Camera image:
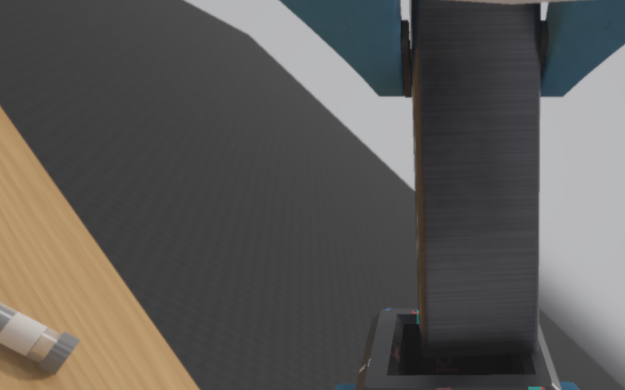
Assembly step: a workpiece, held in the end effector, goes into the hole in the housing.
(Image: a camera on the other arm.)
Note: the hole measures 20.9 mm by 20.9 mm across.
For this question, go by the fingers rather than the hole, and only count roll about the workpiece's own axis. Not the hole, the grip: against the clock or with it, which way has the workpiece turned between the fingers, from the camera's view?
against
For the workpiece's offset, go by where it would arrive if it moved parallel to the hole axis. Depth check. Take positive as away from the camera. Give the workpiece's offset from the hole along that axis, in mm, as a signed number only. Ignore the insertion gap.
+4
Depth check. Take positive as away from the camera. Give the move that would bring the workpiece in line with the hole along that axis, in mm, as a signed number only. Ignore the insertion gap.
-4
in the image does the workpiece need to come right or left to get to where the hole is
left
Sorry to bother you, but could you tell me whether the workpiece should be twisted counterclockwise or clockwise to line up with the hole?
Clockwise
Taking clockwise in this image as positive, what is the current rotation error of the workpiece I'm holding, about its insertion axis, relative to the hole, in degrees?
-3.6°
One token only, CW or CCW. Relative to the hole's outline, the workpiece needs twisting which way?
CW
